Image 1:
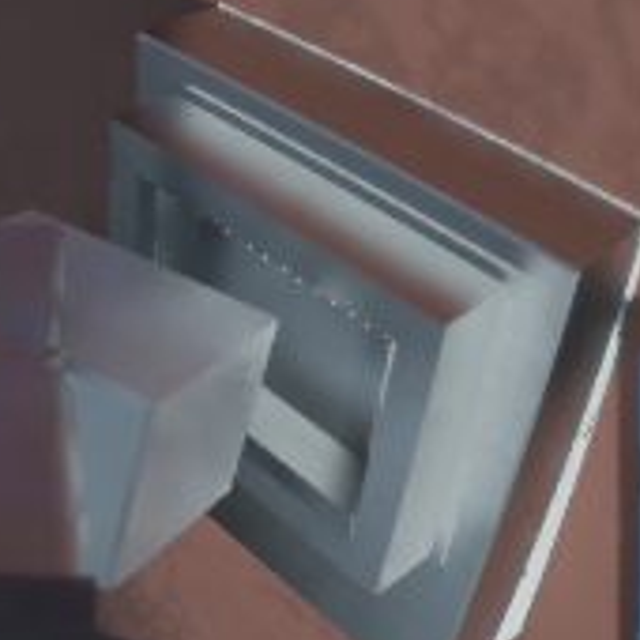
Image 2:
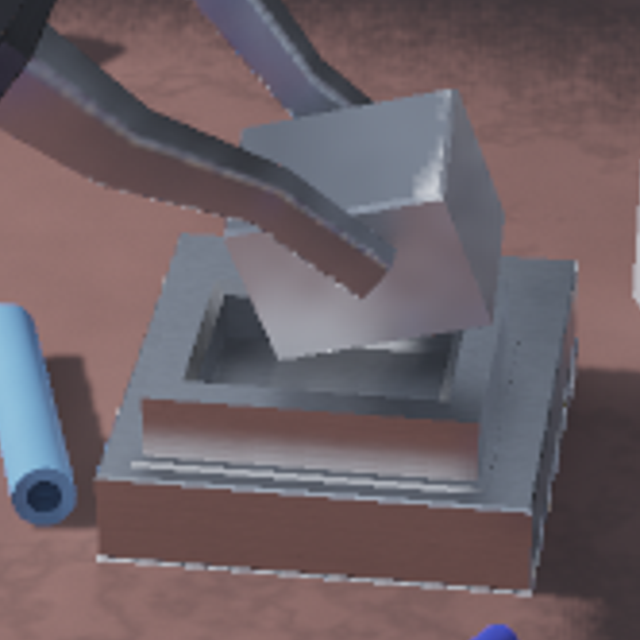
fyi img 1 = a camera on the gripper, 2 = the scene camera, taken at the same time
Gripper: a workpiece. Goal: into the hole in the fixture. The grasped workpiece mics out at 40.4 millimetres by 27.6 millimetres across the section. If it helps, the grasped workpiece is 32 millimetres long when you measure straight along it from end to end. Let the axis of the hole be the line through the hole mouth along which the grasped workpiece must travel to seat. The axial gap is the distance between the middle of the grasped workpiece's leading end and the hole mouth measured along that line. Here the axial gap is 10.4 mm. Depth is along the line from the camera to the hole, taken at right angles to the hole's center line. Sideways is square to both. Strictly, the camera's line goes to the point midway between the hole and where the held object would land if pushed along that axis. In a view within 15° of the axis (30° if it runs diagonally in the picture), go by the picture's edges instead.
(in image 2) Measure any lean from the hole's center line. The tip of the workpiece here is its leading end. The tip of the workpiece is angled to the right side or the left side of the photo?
It is angled to the right side.
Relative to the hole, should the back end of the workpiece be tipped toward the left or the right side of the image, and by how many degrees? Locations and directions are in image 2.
Toward the right side, 18 degrees
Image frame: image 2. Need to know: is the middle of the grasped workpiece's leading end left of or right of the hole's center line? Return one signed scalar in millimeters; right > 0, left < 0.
11.8
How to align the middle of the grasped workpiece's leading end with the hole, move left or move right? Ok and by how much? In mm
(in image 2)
left, 11.8 mm
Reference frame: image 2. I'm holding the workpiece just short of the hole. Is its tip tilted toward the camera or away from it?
Away from the camera.
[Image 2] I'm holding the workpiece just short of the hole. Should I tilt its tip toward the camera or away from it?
Toward the camera.
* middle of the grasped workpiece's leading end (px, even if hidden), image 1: [133, 345]
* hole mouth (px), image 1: [244, 355]
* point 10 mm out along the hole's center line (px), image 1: [191, 384]
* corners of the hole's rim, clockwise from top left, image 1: [146, 190], [380, 347], [342, 523], [140, 360]
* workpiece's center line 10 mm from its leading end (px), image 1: [93, 369]
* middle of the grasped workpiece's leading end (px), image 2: [393, 290]
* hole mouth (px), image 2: [329, 338]
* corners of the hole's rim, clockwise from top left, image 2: [224, 285], [459, 302], [438, 394], [194, 376]
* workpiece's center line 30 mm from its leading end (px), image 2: [341, 166]
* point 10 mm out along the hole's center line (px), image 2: [328, 290]
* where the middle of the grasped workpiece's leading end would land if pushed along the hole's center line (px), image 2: [393, 341]
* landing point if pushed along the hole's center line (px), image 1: [188, 318]
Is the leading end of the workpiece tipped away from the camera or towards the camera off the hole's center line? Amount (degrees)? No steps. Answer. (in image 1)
away, 21°
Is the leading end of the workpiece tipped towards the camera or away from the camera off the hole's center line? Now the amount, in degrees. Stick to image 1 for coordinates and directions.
away, 21°
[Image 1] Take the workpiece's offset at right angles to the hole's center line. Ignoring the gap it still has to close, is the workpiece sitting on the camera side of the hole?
No
